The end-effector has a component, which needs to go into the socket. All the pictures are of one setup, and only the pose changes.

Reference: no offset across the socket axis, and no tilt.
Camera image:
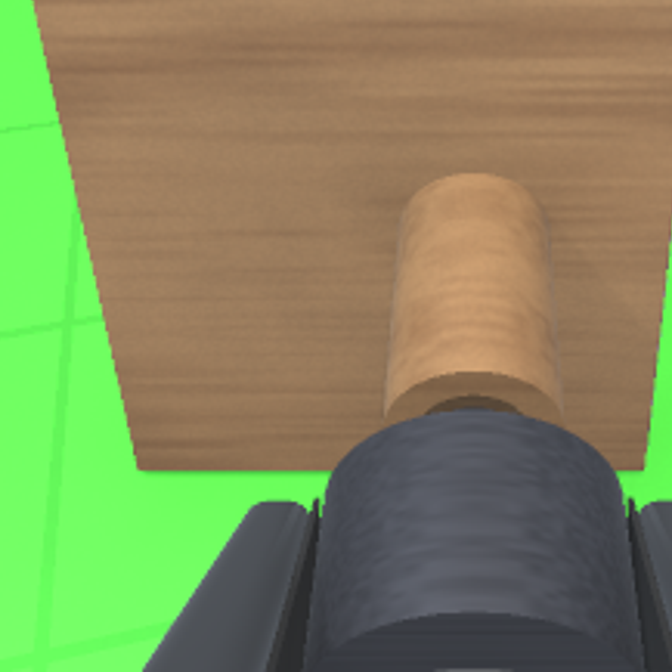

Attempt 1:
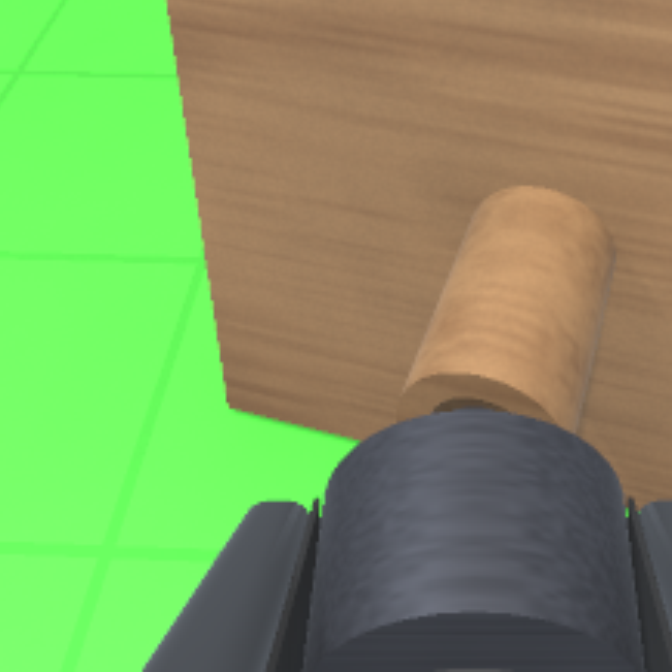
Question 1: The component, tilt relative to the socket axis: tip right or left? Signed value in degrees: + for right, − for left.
-15

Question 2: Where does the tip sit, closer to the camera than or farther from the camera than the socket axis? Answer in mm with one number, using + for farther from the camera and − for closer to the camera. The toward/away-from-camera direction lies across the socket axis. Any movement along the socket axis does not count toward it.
-2.4
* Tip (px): (473, 434)
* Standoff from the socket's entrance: 1.7 mm

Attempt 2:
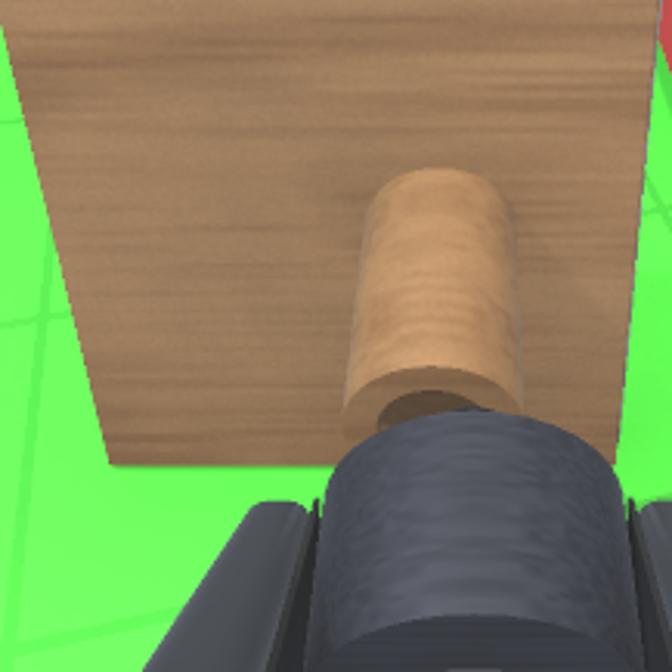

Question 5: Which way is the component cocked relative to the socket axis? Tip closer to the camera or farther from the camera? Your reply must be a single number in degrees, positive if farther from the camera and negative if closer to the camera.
0

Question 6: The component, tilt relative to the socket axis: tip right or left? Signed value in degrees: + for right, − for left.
0

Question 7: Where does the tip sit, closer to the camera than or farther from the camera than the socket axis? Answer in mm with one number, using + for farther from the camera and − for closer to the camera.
0.3
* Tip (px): (473, 434)
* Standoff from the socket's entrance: 0.5 mm

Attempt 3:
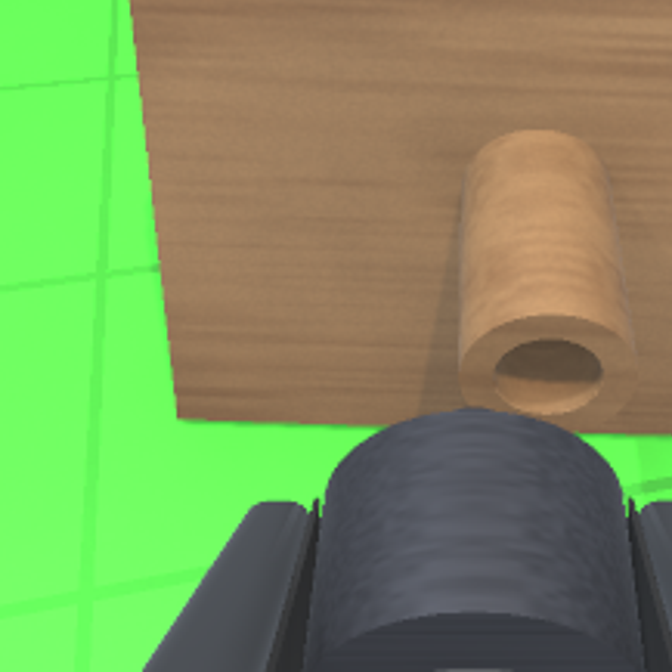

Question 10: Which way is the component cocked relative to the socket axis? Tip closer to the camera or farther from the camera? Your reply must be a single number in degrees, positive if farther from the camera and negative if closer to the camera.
0

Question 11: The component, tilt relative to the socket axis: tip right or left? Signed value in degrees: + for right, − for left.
0

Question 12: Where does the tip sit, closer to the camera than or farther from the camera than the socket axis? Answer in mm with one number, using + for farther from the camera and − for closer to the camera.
3.1
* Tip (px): (473, 434)
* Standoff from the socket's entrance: 4.9 mm
